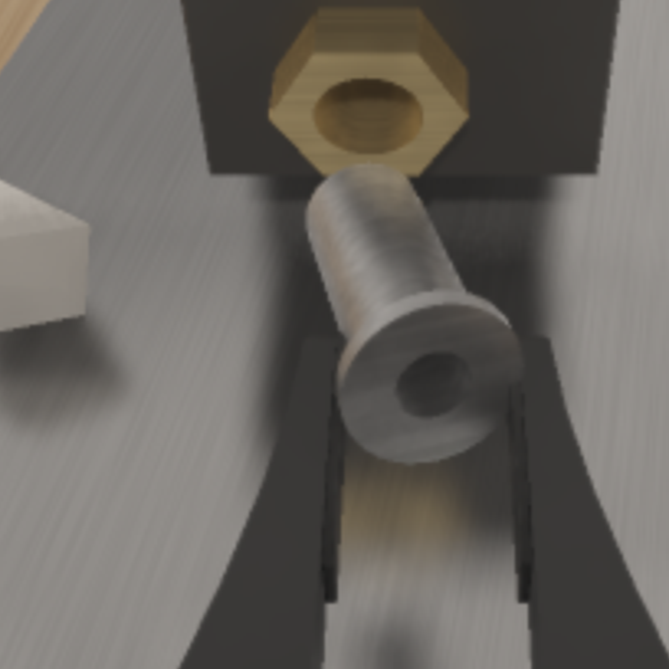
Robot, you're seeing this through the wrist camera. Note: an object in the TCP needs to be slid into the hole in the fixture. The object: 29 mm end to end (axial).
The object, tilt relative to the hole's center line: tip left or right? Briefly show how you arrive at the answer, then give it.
Tip at (362, 213)
20 mm back along its center line: (408, 325)
If it were straight, that would be at (353, 379)
The difference has a component of 51.9 px right
At about 10.6 px/mm, that's 51.9 / 10.6 = 4.9 mm
Its tail end leans asin(4.9 / 20) = 14° that way, so its tip points left
Answer: Left
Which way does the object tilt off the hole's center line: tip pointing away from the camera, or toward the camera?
Away
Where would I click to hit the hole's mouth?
(368, 117)
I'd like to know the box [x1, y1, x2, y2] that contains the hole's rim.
[313, 78, 423, 154]
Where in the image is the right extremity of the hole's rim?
(423, 119)
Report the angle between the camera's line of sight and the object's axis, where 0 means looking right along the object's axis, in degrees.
34°
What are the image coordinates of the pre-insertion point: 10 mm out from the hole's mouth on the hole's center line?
(365, 183)
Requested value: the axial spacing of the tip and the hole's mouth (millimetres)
14.0 mm
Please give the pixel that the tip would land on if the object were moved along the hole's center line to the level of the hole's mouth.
(367, 118)
